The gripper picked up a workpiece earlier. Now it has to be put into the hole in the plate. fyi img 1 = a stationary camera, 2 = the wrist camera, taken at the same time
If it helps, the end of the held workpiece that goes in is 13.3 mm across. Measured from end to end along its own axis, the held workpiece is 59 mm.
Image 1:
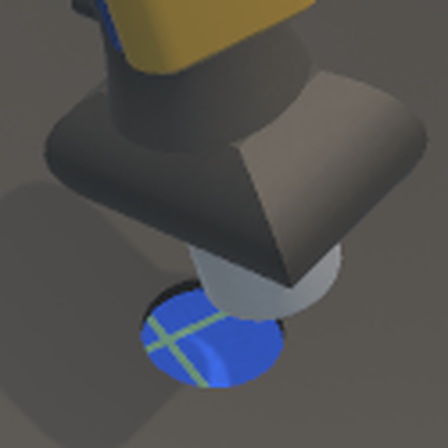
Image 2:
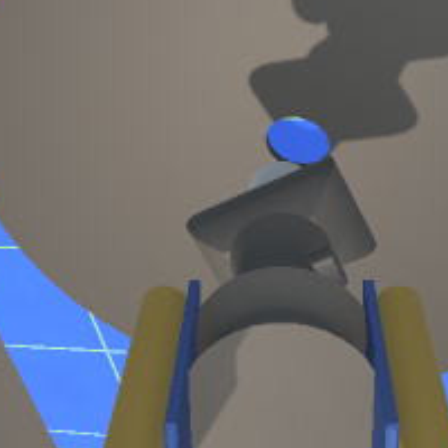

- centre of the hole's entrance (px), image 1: (212, 331)
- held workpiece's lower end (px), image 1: (273, 272)
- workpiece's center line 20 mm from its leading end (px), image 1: (220, 118)
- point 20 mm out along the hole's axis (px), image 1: (222, 196)
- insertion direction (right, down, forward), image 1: [0.07, 0.60, 0.80]
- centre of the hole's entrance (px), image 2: (297, 143)
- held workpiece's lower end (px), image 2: (281, 188)
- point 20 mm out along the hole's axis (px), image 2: (277, 210)
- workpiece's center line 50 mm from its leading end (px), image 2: (281, 361)
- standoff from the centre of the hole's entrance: 9 mm
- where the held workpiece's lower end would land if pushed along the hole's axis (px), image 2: (290, 160)
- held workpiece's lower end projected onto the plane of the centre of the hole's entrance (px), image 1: (267, 330)
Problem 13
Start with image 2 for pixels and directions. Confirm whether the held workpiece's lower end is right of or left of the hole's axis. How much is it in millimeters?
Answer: 0 mm
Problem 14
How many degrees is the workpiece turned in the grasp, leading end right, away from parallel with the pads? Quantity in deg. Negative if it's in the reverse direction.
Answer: 0
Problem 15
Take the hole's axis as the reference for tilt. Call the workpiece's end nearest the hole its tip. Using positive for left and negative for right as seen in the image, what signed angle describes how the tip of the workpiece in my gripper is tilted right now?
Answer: 9°
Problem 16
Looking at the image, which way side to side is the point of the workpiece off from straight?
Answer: Left
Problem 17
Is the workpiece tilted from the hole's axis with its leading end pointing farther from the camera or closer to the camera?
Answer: farther
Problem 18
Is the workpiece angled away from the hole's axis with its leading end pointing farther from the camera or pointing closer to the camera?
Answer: farther
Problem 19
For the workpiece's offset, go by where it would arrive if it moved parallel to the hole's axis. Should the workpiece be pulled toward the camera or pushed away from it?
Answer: pulled
